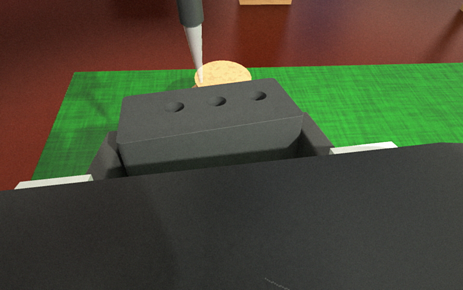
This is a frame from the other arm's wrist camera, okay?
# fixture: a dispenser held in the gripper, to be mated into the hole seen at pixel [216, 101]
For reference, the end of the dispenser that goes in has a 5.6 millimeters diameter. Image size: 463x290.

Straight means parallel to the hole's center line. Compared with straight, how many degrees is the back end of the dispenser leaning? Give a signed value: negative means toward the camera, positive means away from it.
-10°
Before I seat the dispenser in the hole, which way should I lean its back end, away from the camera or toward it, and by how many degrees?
Away from the camera, by 10 degrees.
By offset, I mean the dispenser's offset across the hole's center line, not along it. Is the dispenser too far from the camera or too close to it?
Too far from the camera, by 9.1 mm.
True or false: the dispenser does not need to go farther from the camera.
True
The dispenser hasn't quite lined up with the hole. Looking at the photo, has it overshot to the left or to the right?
It has overshot to the left.
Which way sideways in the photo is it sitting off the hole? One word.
left
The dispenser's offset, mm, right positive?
-4.9 mm
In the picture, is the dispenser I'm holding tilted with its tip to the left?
No
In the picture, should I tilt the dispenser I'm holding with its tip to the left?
Yes
